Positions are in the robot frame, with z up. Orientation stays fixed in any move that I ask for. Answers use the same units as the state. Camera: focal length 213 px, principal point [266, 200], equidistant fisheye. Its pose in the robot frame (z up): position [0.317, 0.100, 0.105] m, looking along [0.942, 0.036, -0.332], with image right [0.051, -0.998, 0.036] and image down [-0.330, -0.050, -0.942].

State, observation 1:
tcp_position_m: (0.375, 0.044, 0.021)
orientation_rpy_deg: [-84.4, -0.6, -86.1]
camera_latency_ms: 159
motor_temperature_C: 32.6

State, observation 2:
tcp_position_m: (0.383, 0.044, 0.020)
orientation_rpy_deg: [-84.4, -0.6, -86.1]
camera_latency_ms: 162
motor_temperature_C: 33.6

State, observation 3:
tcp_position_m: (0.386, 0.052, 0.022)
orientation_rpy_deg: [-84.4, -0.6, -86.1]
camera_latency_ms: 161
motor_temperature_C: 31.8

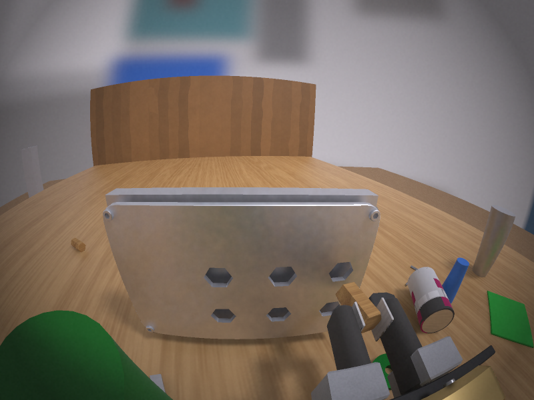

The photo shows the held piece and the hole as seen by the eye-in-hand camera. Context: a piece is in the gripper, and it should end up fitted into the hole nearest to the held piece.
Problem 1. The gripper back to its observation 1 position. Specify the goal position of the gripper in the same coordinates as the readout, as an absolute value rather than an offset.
(0.375, 0.044, 0.021)
